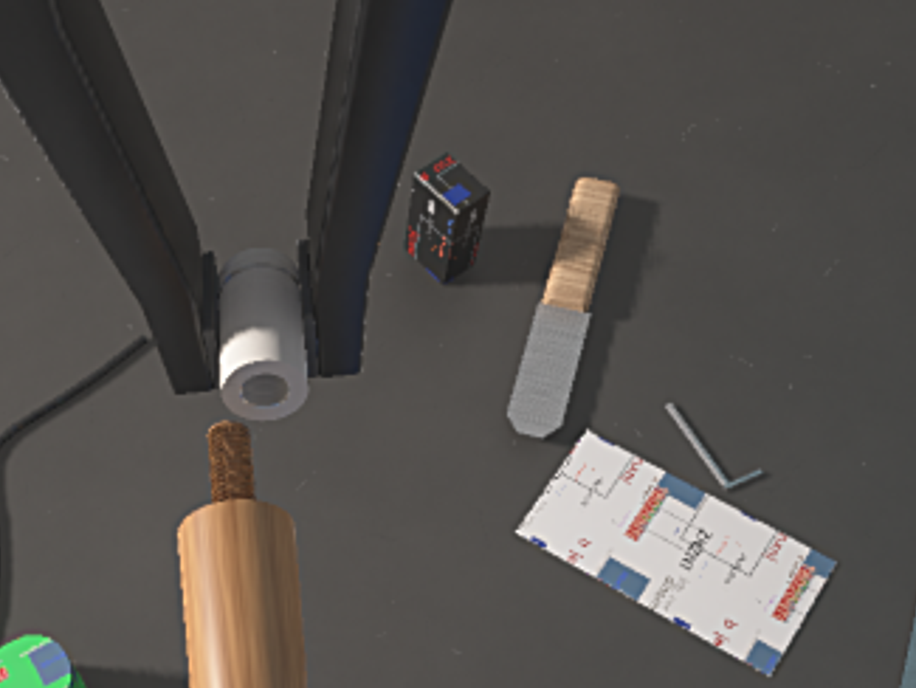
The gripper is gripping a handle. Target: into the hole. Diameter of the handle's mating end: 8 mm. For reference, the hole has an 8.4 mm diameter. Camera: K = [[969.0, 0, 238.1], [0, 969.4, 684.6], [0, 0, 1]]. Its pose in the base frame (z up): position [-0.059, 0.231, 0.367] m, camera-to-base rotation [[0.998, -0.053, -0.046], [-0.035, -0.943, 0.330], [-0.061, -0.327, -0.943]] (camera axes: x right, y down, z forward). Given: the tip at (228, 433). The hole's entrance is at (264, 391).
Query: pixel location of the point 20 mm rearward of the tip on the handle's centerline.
(236, 527)

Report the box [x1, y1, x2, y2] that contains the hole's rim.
[241, 374, 288, 407]

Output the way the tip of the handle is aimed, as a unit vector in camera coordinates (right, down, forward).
[-0.07, -0.92, 0.39]

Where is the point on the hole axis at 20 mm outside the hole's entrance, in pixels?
(269, 482)

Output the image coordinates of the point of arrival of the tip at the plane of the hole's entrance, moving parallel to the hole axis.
(228, 412)

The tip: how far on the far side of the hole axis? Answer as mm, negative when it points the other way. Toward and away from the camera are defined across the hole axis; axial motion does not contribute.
+4.9

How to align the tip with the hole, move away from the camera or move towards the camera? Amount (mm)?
4.9 mm towards

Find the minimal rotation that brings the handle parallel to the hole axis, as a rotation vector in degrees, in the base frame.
[-2, 0, -2]

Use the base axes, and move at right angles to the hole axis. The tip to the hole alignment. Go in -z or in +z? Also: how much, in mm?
4.7 mm +z

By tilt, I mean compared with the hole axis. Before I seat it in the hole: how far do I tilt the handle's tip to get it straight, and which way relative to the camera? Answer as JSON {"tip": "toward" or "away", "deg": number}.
{"tip": "away", "deg": 2}

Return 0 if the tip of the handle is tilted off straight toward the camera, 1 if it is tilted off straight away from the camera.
0

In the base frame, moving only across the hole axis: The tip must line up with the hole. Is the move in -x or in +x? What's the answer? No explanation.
+x

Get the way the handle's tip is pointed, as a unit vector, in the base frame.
[-0.04, 1.00, -0.06]

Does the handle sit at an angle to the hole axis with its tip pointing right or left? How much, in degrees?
2° left

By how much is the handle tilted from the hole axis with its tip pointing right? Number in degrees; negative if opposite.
-2

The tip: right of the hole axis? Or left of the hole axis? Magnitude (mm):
6.8 mm left
